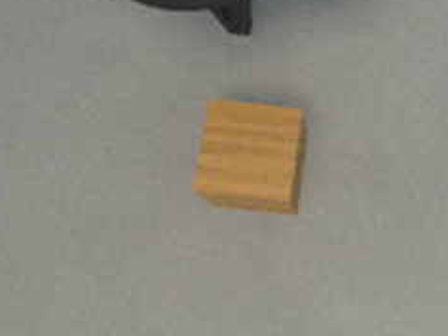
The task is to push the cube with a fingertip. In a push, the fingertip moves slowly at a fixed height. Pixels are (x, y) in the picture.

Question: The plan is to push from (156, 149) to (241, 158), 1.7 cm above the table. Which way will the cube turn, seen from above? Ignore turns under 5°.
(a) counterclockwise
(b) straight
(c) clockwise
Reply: b
